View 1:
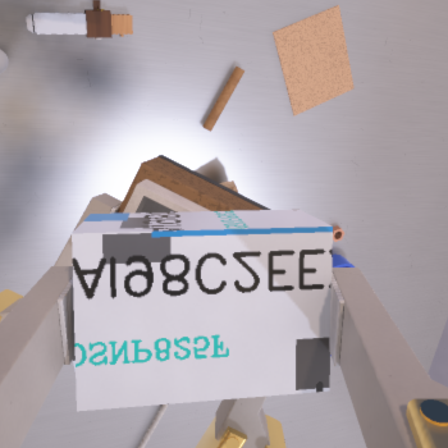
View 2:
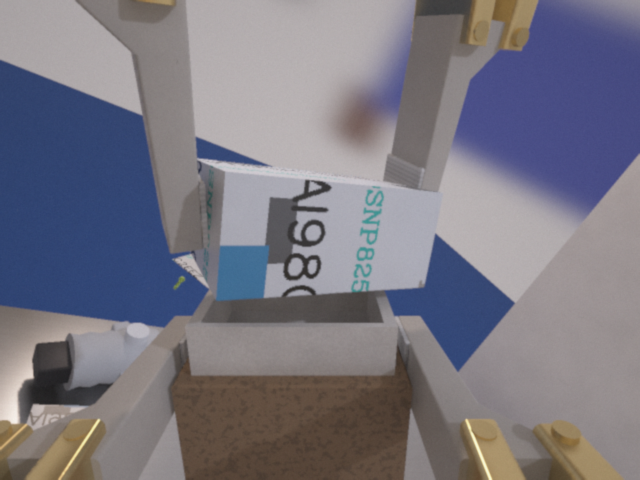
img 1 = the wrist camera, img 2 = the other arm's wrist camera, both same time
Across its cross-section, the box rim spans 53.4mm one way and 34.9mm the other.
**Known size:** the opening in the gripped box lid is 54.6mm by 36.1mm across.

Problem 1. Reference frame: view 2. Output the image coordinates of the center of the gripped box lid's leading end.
x=302, y=268
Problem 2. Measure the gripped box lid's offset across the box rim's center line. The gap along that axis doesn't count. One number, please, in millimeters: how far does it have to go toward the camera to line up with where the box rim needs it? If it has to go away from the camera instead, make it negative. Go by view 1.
-2 mm
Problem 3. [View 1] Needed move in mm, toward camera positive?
-2 mm
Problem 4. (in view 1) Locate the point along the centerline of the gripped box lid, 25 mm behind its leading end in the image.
x=206, y=313
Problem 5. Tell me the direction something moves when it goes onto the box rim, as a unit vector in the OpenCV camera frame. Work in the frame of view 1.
[0.01, -0.11, 0.99]
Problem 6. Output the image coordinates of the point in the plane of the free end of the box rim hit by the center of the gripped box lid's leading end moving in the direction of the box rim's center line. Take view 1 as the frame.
x=200, y=272
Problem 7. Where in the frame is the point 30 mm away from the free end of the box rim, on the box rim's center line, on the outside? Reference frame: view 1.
x=179, y=315
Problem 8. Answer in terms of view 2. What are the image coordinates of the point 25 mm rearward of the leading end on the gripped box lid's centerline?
x=313, y=183
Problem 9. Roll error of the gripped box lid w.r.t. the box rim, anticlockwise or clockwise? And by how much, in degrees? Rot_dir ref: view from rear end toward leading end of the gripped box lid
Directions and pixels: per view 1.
anticlockwise, 27 deg
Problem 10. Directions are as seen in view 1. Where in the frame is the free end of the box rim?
x=191, y=275
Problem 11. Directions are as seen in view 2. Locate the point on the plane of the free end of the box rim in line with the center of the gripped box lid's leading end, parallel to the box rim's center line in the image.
x=302, y=292
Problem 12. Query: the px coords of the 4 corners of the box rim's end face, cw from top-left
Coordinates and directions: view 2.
x=220, y=271, x=377, y=271, x=398, y=327, x=185, y=327
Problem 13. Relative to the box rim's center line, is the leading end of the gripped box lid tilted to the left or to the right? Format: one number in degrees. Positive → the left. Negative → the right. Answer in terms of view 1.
8
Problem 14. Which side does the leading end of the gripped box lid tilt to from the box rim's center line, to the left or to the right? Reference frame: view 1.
left
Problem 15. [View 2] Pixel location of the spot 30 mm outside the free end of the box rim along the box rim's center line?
x=293, y=195
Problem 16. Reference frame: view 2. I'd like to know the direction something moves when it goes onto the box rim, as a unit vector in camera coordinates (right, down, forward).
[0.00, 0.95, 0.31]
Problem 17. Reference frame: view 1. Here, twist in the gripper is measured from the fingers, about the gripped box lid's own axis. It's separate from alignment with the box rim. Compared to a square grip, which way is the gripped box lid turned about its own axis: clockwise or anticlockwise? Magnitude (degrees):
0 deg
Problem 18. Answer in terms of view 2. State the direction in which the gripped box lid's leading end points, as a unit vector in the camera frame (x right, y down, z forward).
[-0.13, 0.97, 0.22]
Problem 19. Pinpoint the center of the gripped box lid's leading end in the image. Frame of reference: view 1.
x=198, y=281
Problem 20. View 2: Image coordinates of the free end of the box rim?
x=295, y=295
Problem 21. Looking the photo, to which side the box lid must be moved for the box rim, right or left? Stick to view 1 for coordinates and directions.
Left
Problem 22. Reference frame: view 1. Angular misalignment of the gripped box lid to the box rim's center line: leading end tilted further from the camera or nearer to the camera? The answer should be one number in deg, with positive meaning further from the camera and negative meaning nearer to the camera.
4
